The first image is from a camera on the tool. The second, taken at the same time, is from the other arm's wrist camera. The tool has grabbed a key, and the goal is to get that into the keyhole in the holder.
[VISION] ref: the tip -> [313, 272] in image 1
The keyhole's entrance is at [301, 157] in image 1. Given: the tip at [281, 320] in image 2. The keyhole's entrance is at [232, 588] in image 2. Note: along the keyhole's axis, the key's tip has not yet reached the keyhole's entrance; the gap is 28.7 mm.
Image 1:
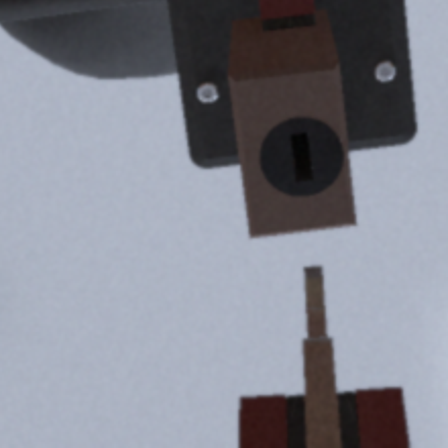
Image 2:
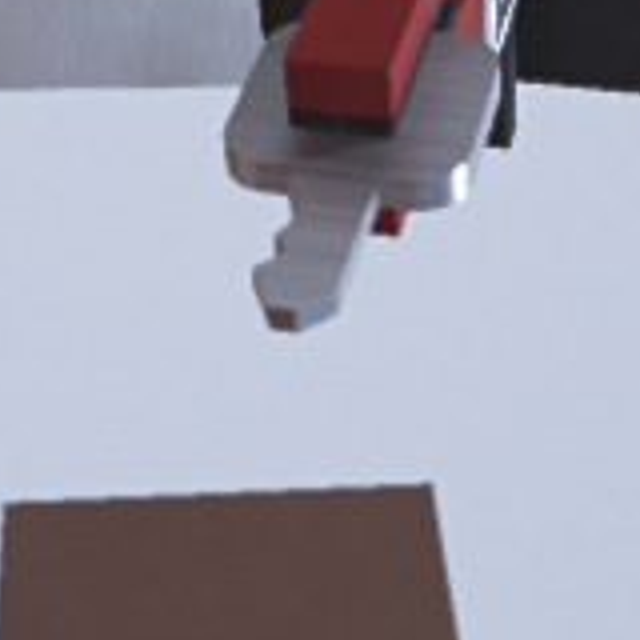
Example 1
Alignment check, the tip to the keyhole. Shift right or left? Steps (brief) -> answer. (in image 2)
Tip at [281, 320], keyhole at [232, 588]
Gap along the axis ≈ 28.7 mm
Pushed straight in, it lands at [305, 584]
Its miss has a component of 73.0 px right
Scale that way ≈ 13.97 px/mm
Offset = 73.0 / 13.97 = 5.2 mm
So: Left
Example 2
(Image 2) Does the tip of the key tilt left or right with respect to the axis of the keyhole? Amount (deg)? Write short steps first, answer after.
Tip at [281, 320]
20 mm back along its center line: [339, 174]
If it were straight, that would be at [268, 177]
The difference has a component of 70.0 px right
At about 10.9 px/mm, that's 70.0 / 10.9 = 6.4 mm
Its tail end leans asin(6.4 / 20) = 19° that way, so its tip points left
So: Left, 19°
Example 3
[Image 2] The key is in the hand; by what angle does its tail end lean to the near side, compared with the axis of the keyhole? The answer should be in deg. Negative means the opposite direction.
2
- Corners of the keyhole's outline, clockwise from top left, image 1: [289, 134], [307, 131], [313, 179], [295, 182]
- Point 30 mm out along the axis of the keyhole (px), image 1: [310, 242]
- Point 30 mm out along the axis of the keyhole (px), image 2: [218, 314]
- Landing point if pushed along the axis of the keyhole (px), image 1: [304, 186]
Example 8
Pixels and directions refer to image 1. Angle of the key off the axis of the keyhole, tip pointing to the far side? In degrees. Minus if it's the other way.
-19
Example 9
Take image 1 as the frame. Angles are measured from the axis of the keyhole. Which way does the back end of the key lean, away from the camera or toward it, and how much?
Away from the camera, 19 degrees.
